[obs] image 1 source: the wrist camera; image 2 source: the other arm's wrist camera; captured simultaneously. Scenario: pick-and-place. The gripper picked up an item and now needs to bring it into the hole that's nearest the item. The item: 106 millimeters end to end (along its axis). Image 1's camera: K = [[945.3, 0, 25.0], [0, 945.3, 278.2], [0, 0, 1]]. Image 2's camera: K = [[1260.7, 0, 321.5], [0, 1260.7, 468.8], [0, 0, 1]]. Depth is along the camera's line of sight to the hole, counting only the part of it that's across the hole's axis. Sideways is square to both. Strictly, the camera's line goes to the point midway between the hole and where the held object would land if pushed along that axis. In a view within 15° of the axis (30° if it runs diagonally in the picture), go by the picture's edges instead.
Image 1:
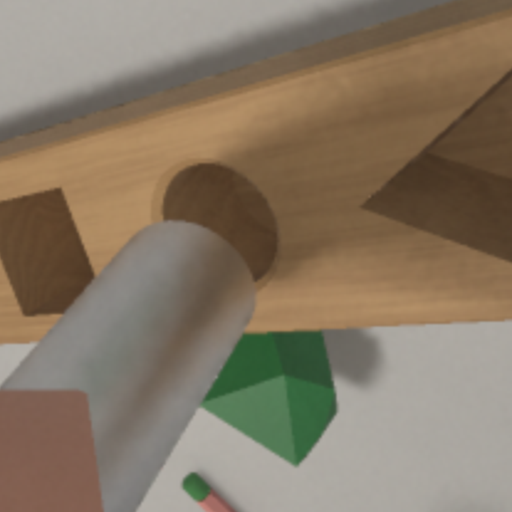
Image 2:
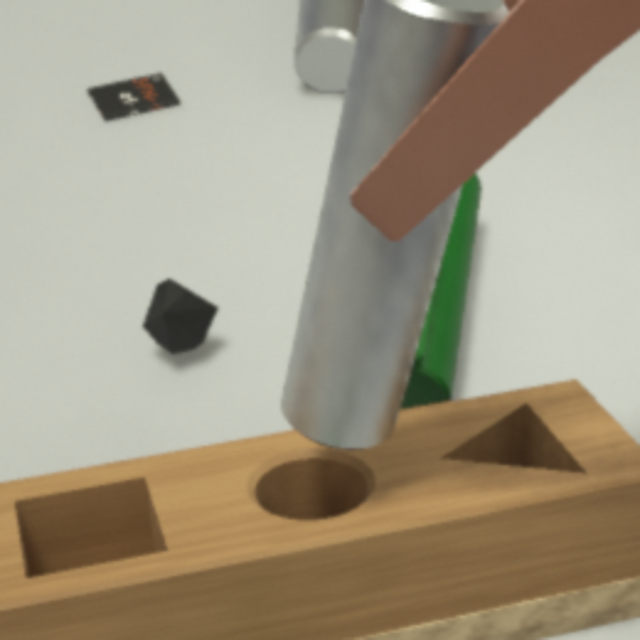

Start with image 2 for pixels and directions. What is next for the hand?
Tilt the item's back end 13 deg left and 4 deg away from the camera, pivoting on its tip. Move the item 7.1 mm left and 2.0 mm away from the camera. Then push it straight in.

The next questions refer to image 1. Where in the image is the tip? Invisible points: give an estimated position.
(188, 281)

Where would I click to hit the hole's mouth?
(212, 229)

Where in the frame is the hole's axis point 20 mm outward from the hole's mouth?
(159, 267)

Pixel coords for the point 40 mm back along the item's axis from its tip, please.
(104, 396)

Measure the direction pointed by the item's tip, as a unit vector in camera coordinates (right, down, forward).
[0.49, -0.49, 0.72]

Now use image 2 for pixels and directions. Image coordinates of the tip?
(336, 419)

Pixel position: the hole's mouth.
(311, 482)

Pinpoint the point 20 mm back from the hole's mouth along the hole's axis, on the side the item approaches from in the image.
(308, 416)

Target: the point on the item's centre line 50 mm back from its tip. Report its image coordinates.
(380, 239)

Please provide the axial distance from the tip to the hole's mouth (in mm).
20.1 mm

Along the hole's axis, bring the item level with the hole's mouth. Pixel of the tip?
(338, 486)

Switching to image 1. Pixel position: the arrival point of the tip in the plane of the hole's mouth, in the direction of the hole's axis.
(241, 242)

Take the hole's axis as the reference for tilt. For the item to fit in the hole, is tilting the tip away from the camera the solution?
No

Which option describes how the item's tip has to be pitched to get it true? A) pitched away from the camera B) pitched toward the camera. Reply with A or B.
B
